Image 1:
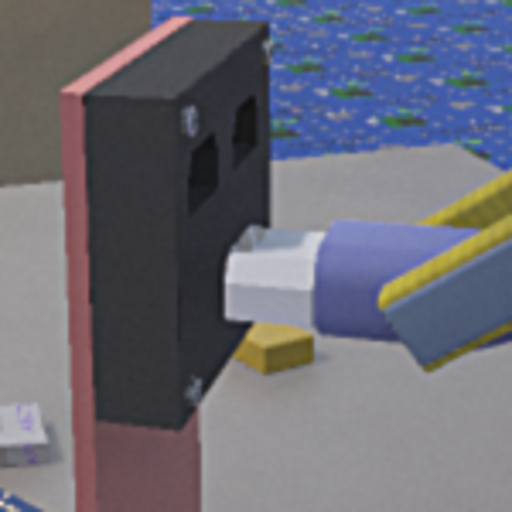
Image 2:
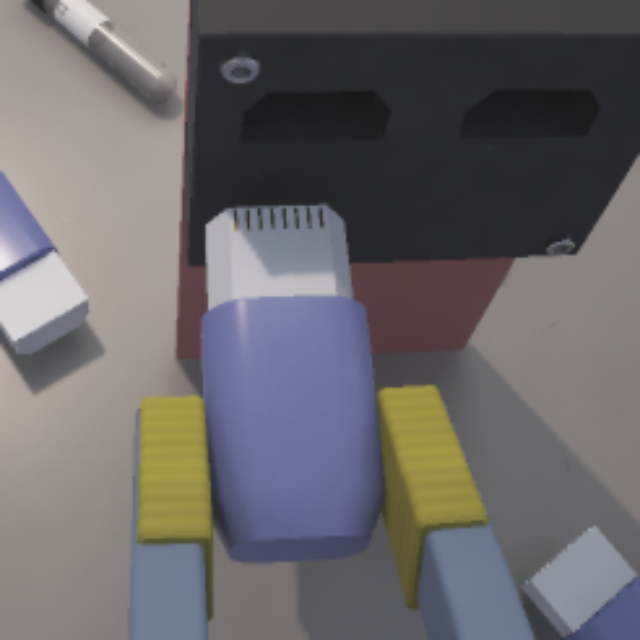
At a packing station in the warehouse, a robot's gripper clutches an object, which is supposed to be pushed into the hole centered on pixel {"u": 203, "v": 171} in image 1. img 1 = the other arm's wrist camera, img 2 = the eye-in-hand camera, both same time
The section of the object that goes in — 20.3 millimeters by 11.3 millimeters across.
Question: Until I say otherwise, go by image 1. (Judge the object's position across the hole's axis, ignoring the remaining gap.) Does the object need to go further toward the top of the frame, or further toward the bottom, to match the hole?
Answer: Further toward the top

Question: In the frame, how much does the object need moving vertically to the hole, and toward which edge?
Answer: 17.2 mm, toward the top edge
